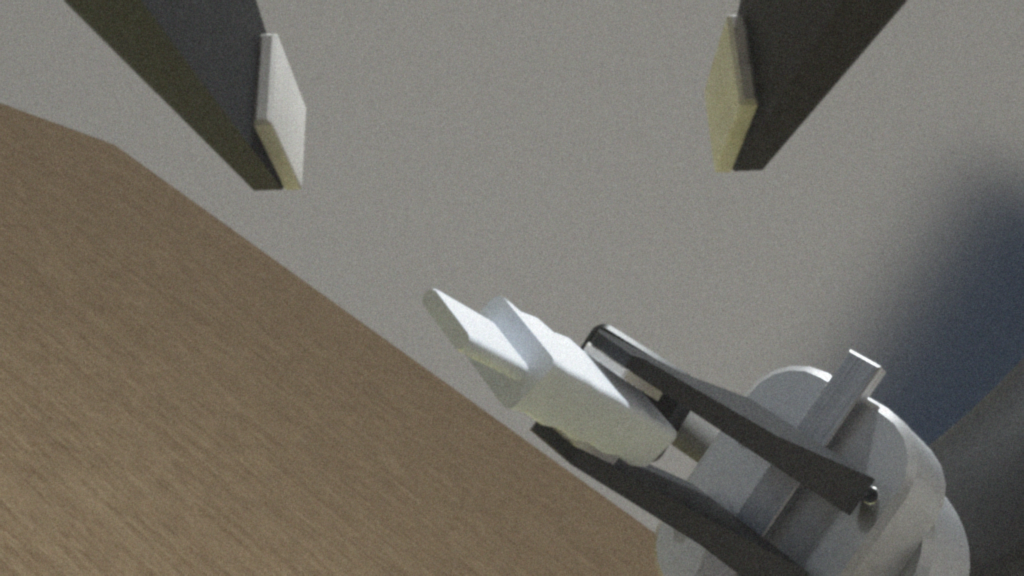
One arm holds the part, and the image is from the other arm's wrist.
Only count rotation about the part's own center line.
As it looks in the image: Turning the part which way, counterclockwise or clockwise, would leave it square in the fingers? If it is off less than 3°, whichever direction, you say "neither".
counterclockwise

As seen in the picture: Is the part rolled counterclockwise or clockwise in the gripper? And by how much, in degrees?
12° clockwise

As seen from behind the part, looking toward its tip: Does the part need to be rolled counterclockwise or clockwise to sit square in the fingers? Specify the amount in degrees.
12° clockwise

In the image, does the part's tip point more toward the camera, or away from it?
toward

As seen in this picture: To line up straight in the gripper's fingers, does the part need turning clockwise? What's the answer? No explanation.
no
